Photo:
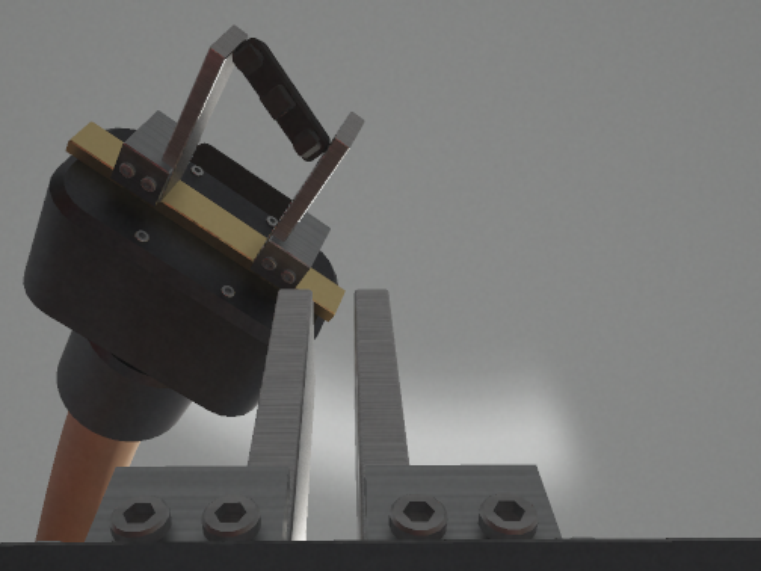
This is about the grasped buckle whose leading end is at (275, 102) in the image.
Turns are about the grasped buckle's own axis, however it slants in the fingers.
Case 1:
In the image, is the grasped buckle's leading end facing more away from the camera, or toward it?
Toward
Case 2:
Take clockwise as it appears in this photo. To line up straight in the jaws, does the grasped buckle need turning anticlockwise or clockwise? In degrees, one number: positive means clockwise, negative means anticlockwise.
-20
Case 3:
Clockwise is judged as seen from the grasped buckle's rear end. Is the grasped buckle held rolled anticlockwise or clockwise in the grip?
Anticlockwise
